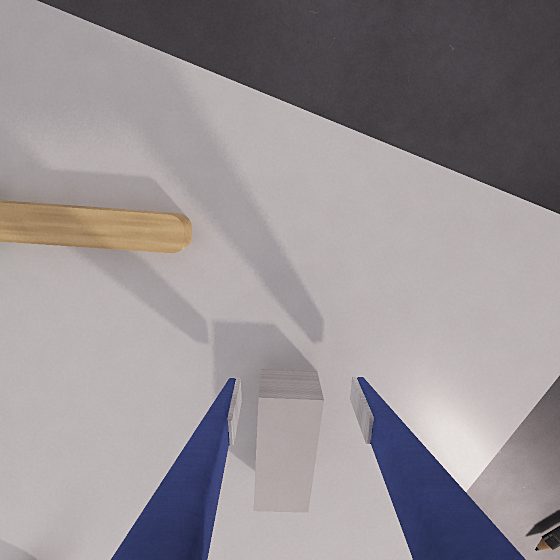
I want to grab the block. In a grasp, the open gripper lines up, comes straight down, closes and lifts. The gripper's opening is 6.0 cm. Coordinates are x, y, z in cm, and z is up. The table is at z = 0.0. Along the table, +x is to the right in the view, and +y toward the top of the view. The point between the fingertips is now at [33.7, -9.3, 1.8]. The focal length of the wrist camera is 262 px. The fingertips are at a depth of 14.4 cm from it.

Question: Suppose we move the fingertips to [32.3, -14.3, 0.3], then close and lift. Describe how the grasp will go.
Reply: It's held firmly, and lifts cleanly.
